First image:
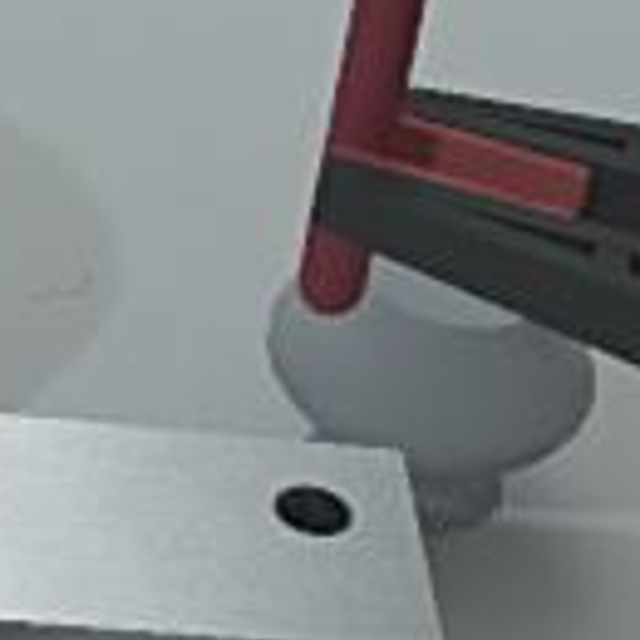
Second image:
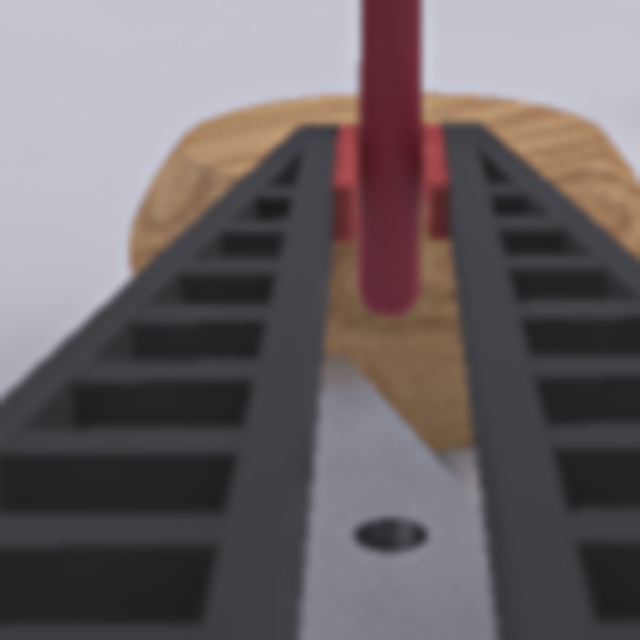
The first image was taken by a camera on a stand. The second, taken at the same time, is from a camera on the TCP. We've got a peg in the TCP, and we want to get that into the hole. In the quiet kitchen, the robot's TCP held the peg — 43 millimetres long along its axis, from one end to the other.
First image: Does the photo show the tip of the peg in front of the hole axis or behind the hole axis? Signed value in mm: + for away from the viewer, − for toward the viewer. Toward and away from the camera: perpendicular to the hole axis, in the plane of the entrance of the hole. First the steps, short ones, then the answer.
The first image: bottom at [325, 310], hole at [313, 510]
The second image: bottom at [389, 316], hole at [390, 534]
Let g be the gap along the axis, d the offset away from the first image's camera, and s the offset to the right in the first image
s ≈ -3.4 mm
In the first image it looks 19.7 mm out along the axis: 0.81 g + 0.59 d = 19.7
In the second image it looks 0.0 mm across the axis (right is positive): 1.0 d + 0.08 s = 0.0
Solving: g = 24.1 mm, d = 0.3 mm
Final answer: 0.3
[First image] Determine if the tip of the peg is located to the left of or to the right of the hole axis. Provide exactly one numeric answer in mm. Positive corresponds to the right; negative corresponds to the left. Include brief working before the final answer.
Bottom at [325, 310], hole at [313, 510]
Gap along the axis ≈ 24.1 mm
Pushed straight in, it lands at [281, 501]
Its miss has a component of 33.3 px to the left
Scale that way ≈ 9.69 px/mm
Offset = 33.3 / 9.69 = 3.4 mm
Final answer: -3.4
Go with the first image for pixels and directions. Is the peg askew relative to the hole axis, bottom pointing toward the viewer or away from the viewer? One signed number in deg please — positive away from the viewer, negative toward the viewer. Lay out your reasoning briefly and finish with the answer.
If it were straight, the peg would be seen about 57° from end-on
It's seen about 58° from end-on
Its back end leans 58 - 57 = 1° away from the viewer, so its bottom points toward the viewer
Final answer: -1
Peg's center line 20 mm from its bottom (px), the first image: [360, 140]
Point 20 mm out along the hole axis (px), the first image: [350, 352]
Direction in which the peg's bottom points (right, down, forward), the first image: [-0.17, 0.88, 0.44]
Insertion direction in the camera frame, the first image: [-0.19, 0.87, 0.45]
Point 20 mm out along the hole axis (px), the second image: [389, 362]
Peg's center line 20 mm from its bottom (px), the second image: [390, 138]
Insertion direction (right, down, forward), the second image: [0.01, 0.98, 0.18]
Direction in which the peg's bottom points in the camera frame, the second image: [0.00, 0.99, 0.15]
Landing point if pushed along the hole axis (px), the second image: [390, 520]
